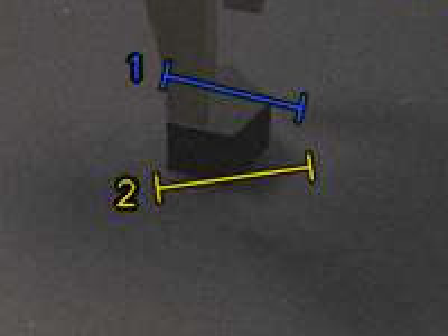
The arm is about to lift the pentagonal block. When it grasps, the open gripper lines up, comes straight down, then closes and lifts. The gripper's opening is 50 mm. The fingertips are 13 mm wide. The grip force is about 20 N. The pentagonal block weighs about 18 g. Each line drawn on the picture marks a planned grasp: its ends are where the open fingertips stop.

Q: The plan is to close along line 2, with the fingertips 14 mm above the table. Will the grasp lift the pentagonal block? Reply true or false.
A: false
